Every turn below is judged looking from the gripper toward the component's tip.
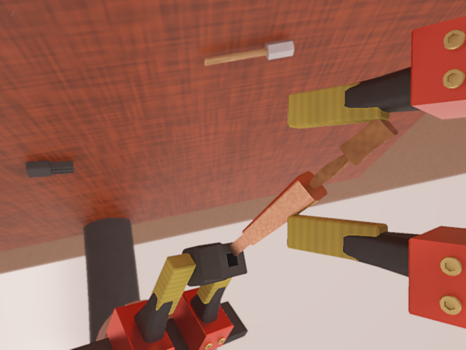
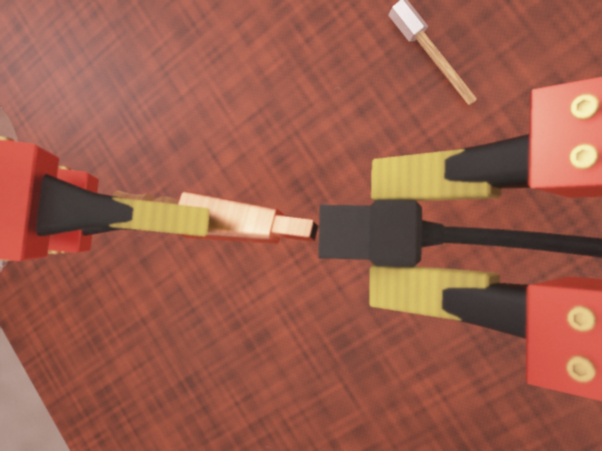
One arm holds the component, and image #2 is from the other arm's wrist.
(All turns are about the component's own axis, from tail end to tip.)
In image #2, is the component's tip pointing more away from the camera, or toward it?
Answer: toward

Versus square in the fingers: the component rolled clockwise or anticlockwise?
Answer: anticlockwise
